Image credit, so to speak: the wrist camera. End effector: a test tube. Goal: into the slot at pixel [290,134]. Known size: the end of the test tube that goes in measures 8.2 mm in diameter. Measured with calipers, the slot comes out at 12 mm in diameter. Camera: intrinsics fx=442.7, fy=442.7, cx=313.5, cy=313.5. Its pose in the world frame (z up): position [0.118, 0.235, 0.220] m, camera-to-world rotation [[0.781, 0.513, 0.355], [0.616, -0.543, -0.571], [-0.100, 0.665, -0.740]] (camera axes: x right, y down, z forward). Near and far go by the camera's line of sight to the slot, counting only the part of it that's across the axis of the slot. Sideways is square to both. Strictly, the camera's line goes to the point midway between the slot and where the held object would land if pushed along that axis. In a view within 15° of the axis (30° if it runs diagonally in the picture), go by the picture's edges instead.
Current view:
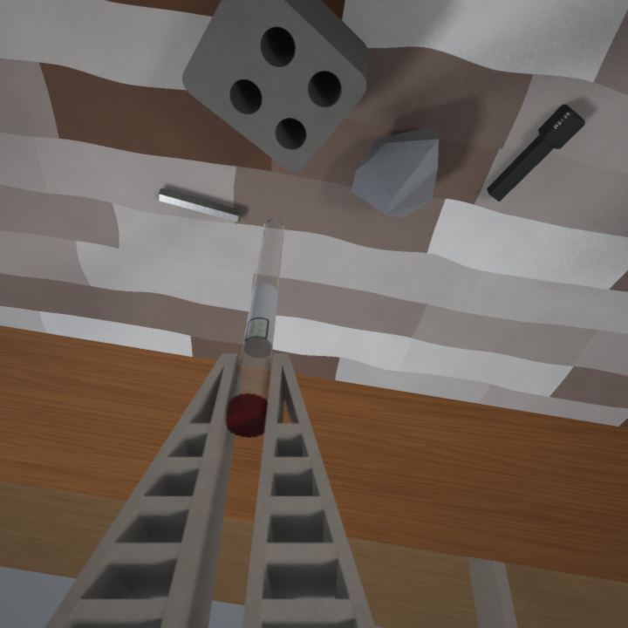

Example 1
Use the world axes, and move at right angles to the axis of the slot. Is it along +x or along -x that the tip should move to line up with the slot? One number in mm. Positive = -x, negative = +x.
14.2
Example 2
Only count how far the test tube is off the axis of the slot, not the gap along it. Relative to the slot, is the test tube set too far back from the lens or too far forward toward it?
Too far back from the lens, 30.5 mm.
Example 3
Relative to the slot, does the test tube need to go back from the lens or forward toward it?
Forward toward the lens, 30.5 mm.
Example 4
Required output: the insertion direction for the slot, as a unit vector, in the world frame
[0.00, 0.00, -1.00]
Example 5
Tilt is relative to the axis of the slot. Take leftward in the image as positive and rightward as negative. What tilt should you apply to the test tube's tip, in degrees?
-5°
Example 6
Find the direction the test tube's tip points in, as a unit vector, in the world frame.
[-0.06, -0.08, -0.99]
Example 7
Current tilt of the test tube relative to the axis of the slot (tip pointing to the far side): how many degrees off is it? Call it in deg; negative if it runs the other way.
4
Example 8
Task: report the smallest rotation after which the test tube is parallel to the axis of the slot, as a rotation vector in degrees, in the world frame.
[5, -4, 0]
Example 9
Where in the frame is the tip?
(275, 219)
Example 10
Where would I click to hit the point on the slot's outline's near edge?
(295, 119)
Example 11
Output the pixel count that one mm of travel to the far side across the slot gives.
2.6
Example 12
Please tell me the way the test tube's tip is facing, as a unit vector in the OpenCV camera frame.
[0.00, -0.65, 0.76]
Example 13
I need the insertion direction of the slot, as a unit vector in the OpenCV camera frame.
[0.10, -0.66, 0.74]
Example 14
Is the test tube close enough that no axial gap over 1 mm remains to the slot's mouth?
no
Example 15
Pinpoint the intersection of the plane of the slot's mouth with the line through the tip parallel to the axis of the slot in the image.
(279, 205)
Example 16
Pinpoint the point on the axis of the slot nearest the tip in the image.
(286, 145)
